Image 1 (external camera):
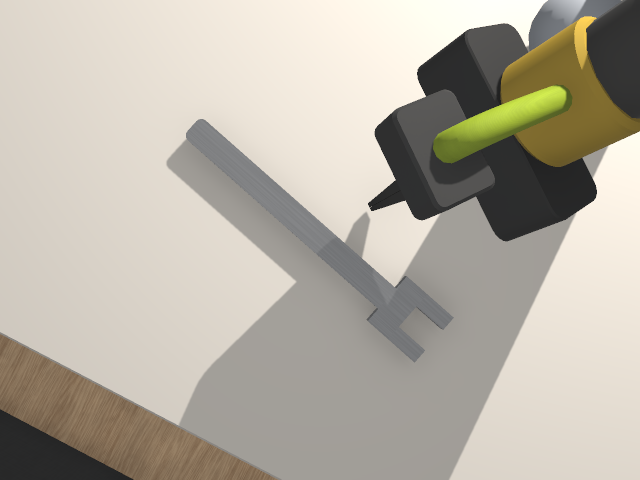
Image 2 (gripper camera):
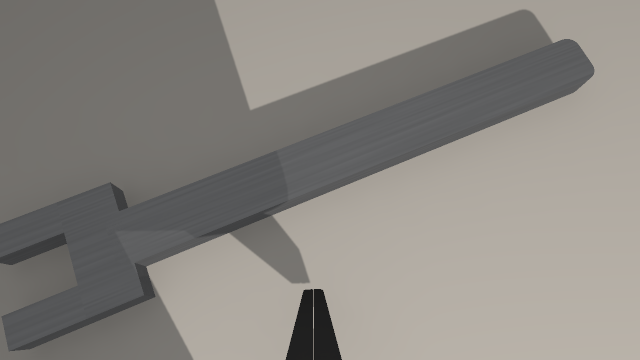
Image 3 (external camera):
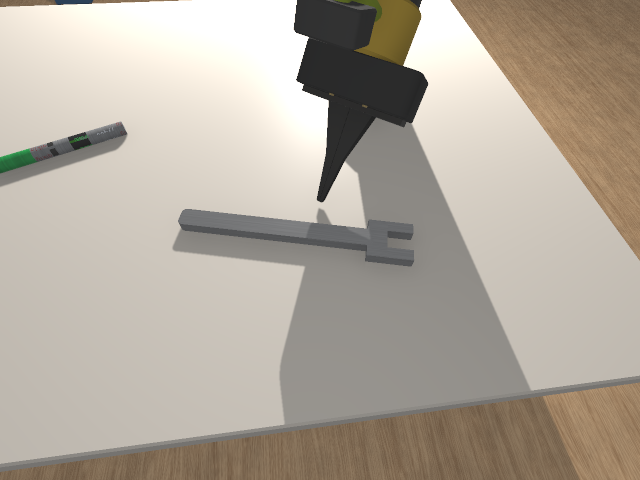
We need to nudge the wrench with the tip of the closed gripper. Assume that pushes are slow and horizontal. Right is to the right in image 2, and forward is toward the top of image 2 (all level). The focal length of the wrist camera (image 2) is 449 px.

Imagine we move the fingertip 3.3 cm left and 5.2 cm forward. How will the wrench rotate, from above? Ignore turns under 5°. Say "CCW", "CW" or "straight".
CW
